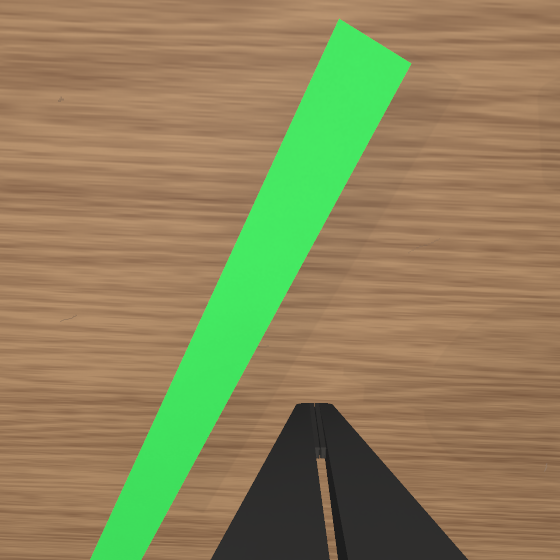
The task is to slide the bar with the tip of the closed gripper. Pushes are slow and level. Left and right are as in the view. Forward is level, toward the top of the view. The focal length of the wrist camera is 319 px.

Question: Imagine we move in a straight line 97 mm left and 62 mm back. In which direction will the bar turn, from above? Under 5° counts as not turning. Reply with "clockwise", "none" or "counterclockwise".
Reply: clockwise

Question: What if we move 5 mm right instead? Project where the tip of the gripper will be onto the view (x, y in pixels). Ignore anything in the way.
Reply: [330, 407]

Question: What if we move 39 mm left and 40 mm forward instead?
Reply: [187, 297]

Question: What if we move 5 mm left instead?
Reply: [300, 407]

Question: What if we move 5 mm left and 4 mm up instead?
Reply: [298, 416]

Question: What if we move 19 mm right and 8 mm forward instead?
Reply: [373, 388]
